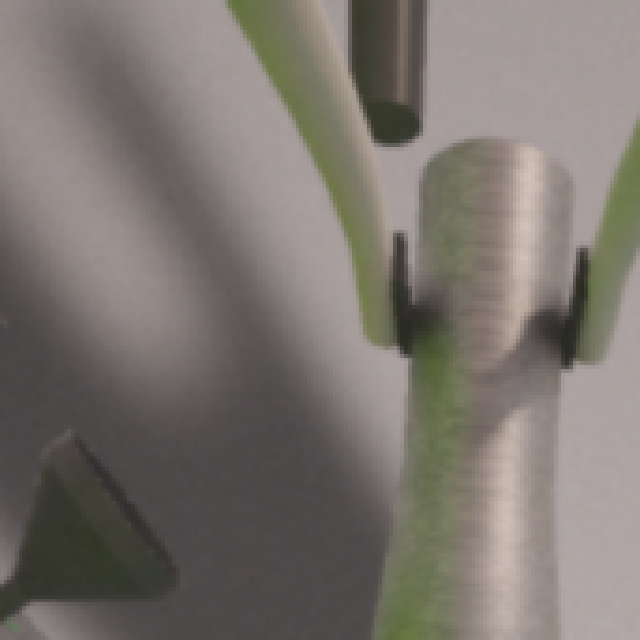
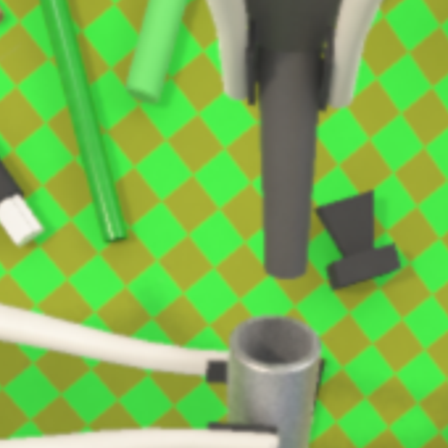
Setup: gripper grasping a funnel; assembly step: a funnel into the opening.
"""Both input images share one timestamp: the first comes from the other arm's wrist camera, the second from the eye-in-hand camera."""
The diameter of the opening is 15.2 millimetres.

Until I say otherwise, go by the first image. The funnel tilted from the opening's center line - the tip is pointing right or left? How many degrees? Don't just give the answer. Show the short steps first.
Tip at (386, 124)
10 mm back along its center line: (387, 34)
If it were straight, that would be at (391, 37)
The difference has a component of 4.3 px left
At about 8.3 px/mm, that's 4.3 / 8.3 = 0.5 mm
Its rear end leans asin(0.5 / 10) = 3° that way, so its tip points right
Answer: Right, 3°

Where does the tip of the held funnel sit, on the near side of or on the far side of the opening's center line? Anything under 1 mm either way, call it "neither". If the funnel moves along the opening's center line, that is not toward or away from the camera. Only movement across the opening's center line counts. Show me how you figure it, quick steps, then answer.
The first image: tip at (386, 124), opening at (497, 188)
The second image: tip at (285, 268), opening at (275, 341)
Let g be the gap along the axis, d the offset away from the first image's camera, and s the offset to the right in the first image
s ≈ -13.9 mm
In the first image it looks 5.3 mm out along the axis: 0.86 g - 0.51 d - 0.03 s = 5.3
In the second image it looks 1.0 mm across the axis (right is positive): 0.98 d + 0.18 s = 1.0
Solving: g = 7.8 mm, d = 3.6 mm
Answer: Far side

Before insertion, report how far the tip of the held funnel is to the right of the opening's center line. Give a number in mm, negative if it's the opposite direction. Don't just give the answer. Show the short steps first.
Tip at (386, 124), opening at (497, 188)
Gap along the axis ≈ 7.9 mm
Pushed straight in, it lands at (382, 191)
Its miss has a component of 114.6 px left
Scale that way ≈ 8.23 px/mm
Offset = 114.6 / 8.23 = 13.9 mm
Answer: -13.9

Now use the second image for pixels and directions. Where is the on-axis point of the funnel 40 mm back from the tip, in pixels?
(290, 52)

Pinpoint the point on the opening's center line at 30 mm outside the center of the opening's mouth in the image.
(285, 200)

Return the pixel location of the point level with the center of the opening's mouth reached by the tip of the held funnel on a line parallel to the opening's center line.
(283, 300)
